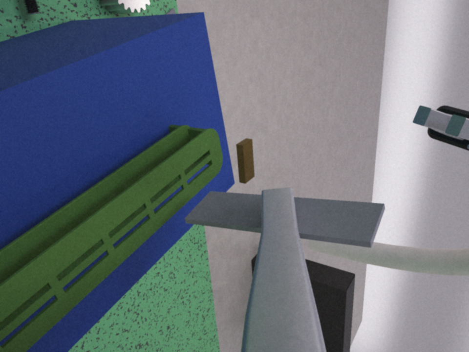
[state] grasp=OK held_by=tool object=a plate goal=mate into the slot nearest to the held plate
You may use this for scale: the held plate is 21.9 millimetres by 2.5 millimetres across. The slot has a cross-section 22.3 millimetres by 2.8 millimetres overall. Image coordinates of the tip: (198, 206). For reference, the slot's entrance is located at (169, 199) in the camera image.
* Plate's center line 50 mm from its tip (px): (298, 216)
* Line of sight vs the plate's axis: 52°
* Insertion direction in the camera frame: [-0.84, -0.17, 0.52]
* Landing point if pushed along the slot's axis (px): (169, 198)
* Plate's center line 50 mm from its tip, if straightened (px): (297, 232)
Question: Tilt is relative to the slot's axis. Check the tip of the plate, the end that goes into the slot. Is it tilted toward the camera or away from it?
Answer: Away from it
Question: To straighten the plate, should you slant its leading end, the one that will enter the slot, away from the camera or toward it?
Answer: toward
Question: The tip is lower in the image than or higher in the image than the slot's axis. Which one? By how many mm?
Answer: Higher, 0.1 mm
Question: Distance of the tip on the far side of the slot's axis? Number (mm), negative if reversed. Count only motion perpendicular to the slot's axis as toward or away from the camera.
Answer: 0.1
